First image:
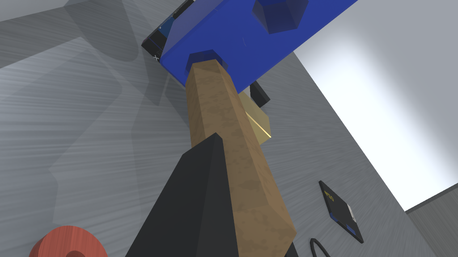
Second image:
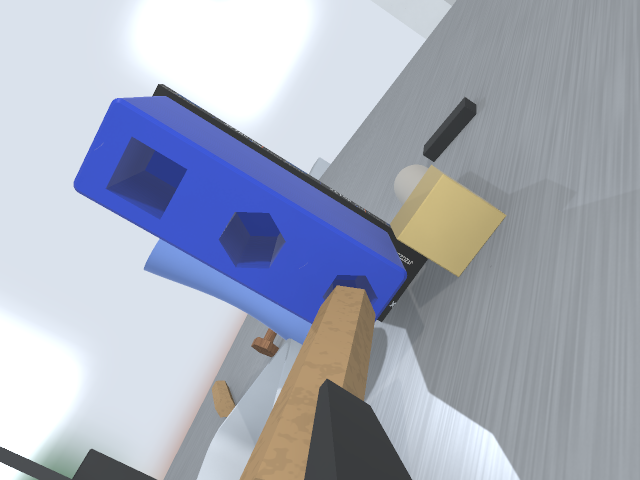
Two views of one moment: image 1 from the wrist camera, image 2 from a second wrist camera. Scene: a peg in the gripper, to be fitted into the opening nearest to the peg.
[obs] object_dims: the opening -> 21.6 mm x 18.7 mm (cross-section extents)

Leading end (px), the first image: (207, 80)
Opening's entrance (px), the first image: (206, 69)
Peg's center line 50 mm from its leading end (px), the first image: (220, 128)
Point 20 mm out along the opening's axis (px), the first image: (203, 89)
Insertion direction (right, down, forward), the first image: [0.00, -0.54, 0.84]
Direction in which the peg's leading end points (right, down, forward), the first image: [-0.13, -0.43, 0.89]
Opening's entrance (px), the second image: (350, 297)
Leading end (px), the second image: (347, 310)
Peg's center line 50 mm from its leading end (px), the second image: (329, 372)
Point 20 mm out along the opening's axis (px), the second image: (353, 320)
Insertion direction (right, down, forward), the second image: [0.00, -0.31, 0.95]
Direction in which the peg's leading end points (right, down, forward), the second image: [0.16, -0.22, 0.96]
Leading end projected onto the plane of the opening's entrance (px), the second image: (345, 295)
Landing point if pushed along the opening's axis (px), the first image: (208, 67)
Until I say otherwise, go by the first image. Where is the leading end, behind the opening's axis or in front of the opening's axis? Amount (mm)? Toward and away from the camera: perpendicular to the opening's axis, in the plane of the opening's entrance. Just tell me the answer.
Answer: In front, 1.5 mm
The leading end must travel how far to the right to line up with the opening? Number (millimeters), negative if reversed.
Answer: -1.3
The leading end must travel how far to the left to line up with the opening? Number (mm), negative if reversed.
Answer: 1.3
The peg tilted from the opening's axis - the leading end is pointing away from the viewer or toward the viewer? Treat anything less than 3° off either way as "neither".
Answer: Away
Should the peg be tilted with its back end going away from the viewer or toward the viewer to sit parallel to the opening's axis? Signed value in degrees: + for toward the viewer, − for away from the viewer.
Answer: -8.2
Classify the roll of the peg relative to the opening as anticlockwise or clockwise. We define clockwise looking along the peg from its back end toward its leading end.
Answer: Clockwise
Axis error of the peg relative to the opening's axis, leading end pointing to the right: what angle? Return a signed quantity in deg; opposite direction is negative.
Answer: -6.5
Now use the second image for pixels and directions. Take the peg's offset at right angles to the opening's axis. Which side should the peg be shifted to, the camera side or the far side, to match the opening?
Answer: The far side, 1.2 mm.
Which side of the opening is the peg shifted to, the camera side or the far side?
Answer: The camera side, 1.2 mm.
